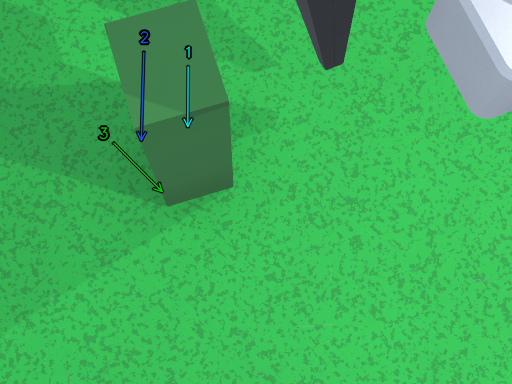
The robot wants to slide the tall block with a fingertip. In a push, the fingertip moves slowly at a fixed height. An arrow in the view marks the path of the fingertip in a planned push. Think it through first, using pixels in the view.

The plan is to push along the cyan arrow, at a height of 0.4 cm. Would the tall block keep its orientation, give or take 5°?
Center of mass: (179, 118)
Path: (188, 66) to (187, 126)
The line of the push goes through the center of mass.
That leaves almost no lever to turn it.
Answer: Yes
